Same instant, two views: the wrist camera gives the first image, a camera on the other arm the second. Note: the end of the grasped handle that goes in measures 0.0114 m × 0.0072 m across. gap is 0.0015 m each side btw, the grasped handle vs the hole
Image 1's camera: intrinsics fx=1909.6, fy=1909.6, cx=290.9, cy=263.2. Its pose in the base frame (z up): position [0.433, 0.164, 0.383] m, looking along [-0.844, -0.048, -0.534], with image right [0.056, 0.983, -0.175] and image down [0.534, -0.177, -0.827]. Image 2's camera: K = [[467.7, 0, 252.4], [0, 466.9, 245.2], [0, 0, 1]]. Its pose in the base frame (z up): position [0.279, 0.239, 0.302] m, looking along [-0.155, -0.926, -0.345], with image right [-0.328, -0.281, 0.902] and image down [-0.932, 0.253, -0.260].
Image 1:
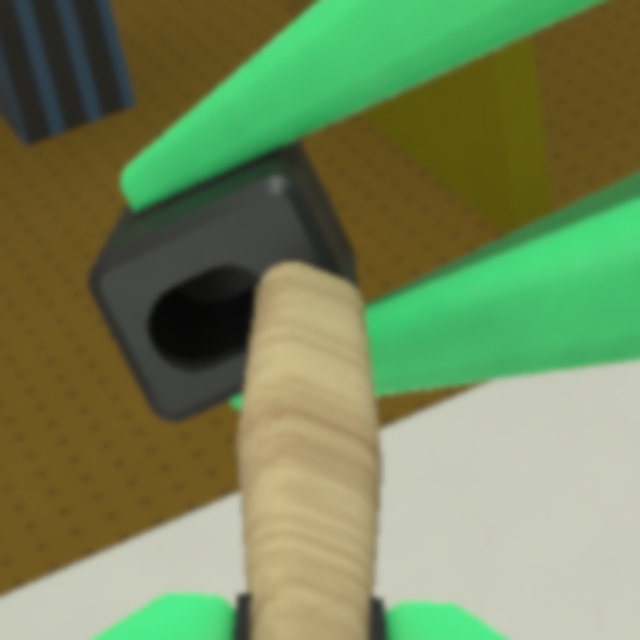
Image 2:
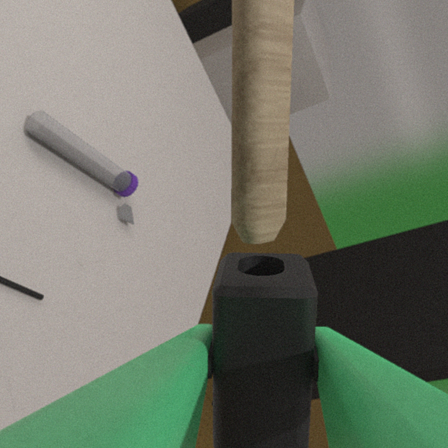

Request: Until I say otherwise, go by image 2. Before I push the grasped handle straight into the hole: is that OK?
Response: No. Twist the grasped handle 48° counterclockwise, as seen from its back end. Move the grasped handle 11.9 mm away from the camera. Then guide it straight in.
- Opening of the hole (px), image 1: x=210, y=318
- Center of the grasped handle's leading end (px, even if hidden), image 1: x=310, y=296
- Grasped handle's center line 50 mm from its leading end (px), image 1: x=310, y=433
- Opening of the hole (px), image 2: x=261, y=265
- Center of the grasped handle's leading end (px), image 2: x=258, y=239
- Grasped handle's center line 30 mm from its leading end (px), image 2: x=262, y=73
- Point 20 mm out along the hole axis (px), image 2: x=263, y=174
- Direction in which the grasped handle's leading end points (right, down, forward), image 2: [-0.02, 0.96, 0.27]
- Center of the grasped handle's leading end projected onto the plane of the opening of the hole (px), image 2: x=257, y=283
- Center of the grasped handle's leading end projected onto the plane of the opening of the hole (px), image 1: x=311, y=278
